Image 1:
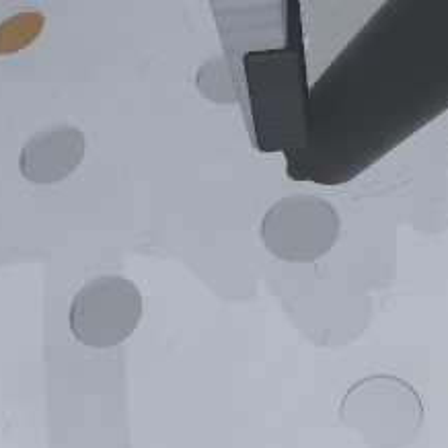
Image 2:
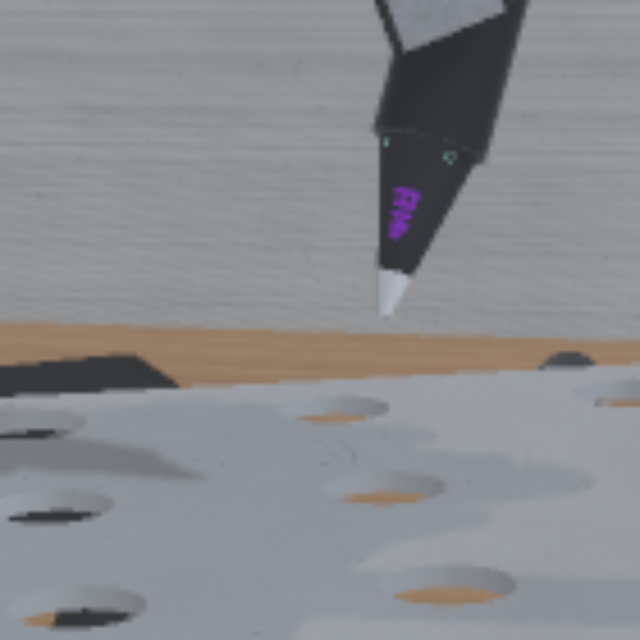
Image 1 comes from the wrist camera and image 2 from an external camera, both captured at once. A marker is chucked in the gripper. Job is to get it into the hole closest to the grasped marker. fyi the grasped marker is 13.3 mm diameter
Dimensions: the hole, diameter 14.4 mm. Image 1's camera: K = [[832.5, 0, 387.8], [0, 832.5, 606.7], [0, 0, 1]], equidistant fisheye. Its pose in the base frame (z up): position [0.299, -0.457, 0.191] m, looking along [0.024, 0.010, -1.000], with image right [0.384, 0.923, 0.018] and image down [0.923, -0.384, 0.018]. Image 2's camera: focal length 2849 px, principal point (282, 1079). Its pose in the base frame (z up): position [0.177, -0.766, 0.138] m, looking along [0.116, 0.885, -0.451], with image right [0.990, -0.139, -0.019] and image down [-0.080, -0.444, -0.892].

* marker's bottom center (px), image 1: (290, 177)
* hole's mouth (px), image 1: (300, 227)
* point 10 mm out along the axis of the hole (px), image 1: (295, 203)
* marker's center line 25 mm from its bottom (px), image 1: (340, 128)
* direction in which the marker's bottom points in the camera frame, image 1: [-0.37, -0.21, 0.90]
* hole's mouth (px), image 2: (384, 487)
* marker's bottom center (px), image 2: (383, 315)
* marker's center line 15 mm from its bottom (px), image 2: (419, 182)
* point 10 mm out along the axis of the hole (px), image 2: (384, 401)
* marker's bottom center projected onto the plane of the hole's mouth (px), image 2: (384, 487)
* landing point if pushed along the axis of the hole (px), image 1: (300, 227)

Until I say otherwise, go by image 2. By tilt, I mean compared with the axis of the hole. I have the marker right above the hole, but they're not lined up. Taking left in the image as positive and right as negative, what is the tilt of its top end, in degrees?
-15.5°

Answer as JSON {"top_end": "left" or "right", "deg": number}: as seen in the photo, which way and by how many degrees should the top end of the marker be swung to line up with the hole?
{"top_end": "left", "deg": 15.5}

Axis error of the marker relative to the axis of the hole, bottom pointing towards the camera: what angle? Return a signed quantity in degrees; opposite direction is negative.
+18.3

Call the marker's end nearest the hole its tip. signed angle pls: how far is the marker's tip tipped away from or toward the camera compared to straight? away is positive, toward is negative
-18.3°

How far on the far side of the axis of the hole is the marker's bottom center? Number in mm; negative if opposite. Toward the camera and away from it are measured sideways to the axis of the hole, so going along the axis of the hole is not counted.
0.0

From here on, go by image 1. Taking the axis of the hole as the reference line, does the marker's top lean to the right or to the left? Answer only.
right
